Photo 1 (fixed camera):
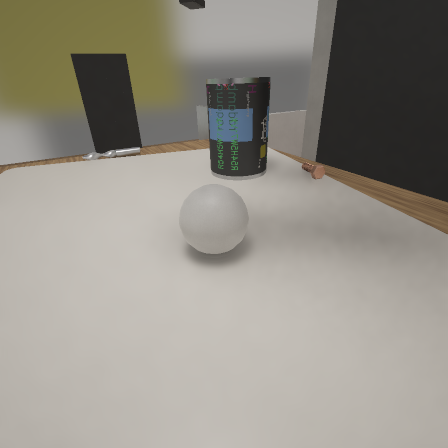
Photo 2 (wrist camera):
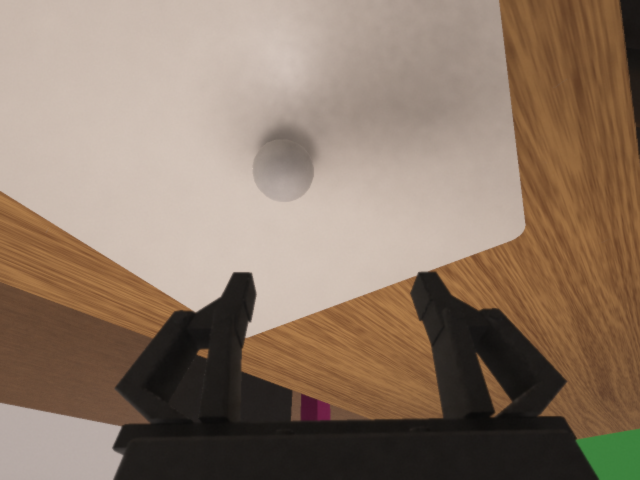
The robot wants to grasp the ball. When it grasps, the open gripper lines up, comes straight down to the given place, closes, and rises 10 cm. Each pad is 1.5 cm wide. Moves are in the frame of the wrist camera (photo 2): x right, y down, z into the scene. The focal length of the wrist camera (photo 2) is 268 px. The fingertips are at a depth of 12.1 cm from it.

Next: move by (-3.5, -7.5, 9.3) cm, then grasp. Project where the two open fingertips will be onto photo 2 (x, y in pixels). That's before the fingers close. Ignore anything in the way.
(238, 169) and (329, 170)

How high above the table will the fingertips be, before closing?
2.2 cm

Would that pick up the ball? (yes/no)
yes
